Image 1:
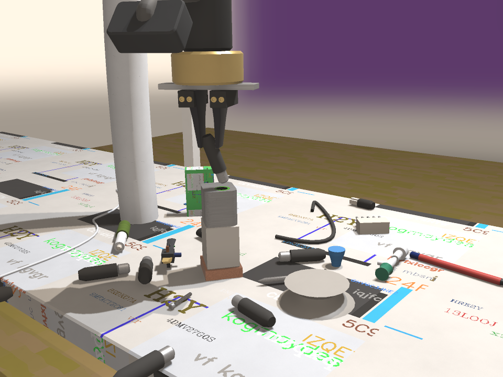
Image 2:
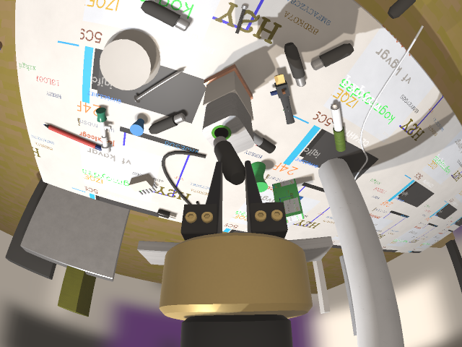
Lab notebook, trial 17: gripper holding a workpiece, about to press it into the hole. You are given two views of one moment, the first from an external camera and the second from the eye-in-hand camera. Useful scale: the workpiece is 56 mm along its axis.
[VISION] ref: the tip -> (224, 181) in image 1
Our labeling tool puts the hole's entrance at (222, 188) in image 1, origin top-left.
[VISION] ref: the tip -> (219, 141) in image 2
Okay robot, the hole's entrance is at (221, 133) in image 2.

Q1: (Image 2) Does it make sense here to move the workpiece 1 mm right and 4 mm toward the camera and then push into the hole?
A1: Not yet. Tilt the workpiece's rear end 13.5 degrees left and 14.6 degrees away from the camera, pivoting on its tip. Then make that move, and slide it straight in.
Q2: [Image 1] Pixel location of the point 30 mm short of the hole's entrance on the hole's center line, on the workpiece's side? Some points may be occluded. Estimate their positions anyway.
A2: (221, 161)
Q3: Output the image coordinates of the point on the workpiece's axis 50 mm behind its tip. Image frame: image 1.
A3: (208, 140)
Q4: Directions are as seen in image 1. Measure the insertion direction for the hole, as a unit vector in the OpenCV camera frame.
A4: [0.01, 0.97, 0.26]
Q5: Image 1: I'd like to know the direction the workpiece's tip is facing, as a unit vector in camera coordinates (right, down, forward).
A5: [0.32, 0.87, 0.39]
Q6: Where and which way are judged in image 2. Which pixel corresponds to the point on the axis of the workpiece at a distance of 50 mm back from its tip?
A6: (235, 173)
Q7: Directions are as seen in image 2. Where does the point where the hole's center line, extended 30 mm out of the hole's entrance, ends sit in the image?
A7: (220, 157)
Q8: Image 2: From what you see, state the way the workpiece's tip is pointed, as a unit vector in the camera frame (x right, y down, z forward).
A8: [-0.26, -0.53, 0.80]
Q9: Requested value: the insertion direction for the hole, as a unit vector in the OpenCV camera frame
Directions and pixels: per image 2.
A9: [-0.01, -0.74, 0.68]
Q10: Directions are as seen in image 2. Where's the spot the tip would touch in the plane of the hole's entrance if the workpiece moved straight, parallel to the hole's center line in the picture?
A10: (219, 136)
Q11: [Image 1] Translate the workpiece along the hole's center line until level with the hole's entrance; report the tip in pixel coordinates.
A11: (224, 187)
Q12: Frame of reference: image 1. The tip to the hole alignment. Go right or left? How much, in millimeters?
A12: left, 3 mm
